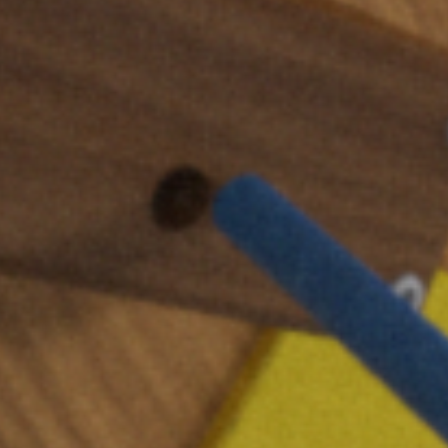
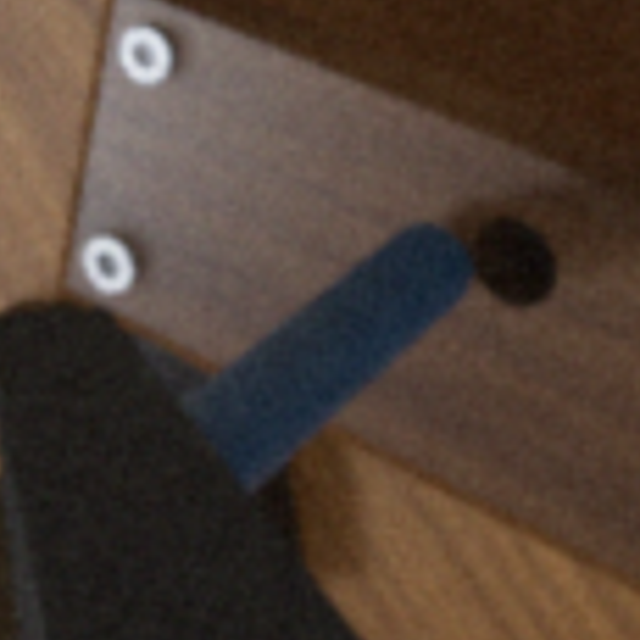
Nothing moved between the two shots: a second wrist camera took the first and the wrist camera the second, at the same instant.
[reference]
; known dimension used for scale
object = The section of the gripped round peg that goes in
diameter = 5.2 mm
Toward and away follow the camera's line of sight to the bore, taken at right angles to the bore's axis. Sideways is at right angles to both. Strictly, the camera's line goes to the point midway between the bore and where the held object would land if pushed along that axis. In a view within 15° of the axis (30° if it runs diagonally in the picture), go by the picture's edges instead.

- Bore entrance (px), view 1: (179, 199)
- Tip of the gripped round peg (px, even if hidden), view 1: (238, 202)
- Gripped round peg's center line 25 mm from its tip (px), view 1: (398, 345)
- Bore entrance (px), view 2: (513, 262)
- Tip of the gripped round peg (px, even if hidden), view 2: (433, 262)
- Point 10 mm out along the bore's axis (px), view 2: (439, 311)
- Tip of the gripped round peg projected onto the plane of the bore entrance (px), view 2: (447, 253)
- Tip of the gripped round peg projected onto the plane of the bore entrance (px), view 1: (225, 193)

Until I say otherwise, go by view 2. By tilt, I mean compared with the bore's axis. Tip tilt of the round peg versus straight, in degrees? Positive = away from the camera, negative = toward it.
+7°

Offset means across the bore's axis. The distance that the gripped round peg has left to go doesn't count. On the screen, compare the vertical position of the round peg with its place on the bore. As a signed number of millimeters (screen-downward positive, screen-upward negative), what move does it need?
+2.4 mm

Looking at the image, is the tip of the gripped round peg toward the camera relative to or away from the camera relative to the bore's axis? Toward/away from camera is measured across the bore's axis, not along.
Away

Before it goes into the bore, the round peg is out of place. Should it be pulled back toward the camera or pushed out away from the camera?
Pulled back

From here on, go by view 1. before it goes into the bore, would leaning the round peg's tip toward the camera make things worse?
no

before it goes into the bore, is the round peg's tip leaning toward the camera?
no

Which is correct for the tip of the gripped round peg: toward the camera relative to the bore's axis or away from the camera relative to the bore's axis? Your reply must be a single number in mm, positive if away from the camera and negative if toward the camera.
3.6

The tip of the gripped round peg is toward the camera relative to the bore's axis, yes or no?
No
